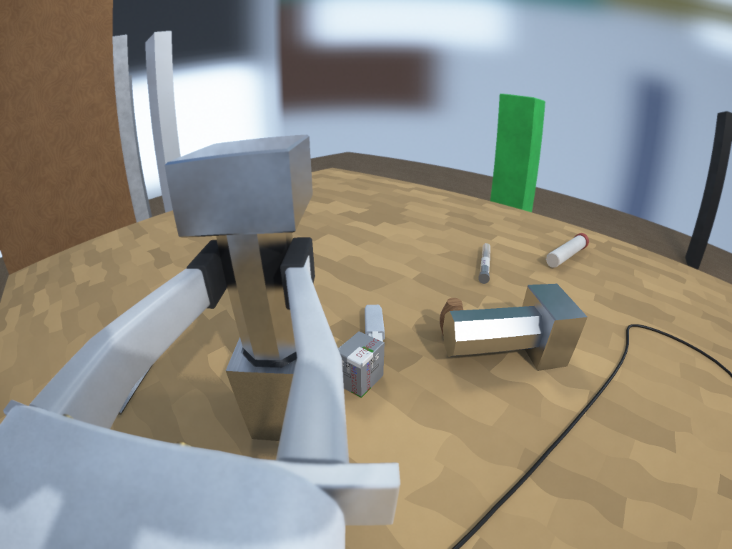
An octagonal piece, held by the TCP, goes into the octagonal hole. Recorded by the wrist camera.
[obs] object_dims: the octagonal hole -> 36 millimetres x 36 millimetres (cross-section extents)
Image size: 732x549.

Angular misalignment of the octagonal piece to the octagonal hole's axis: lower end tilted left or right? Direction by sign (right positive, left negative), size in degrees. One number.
0
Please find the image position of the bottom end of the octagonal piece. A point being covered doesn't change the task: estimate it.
[273, 339]
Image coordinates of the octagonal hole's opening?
[274, 344]
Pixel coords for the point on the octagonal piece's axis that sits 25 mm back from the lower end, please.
[266, 303]
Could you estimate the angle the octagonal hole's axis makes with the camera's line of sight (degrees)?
51
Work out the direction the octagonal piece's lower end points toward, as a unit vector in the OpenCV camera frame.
[0.01, 0.88, 0.48]
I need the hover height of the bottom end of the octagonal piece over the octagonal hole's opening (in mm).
3.3
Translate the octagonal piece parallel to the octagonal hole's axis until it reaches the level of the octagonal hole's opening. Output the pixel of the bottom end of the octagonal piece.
[274, 344]
